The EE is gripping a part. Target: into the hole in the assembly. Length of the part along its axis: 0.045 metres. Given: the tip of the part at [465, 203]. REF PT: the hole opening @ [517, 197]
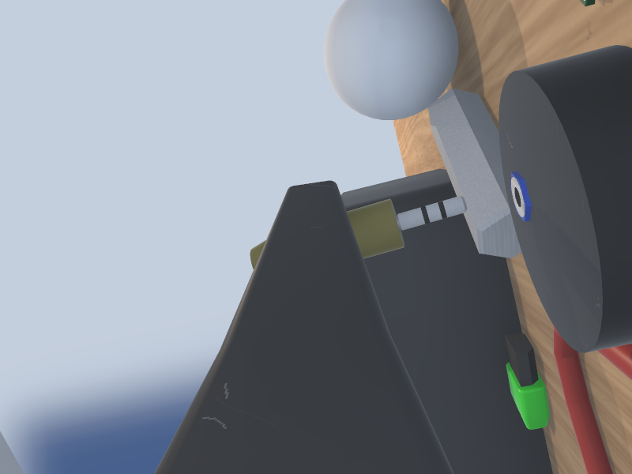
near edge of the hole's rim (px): [520, 196]
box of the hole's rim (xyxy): [514, 187, 521, 207]
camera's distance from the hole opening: 12.3 cm
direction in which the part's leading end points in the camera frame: [0.94, -0.27, -0.19]
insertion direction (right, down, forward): [0.97, -0.23, -0.12]
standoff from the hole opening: 10.3 mm
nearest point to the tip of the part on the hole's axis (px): [466, 209]
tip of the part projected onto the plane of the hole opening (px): [517, 190]
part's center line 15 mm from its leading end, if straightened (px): [391, 220]
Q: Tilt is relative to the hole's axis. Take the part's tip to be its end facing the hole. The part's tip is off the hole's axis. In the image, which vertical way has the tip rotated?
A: Up
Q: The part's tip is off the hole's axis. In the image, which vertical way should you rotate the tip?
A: Down
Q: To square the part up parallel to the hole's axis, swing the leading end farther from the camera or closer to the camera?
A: farther
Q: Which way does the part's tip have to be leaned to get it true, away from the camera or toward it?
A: Away
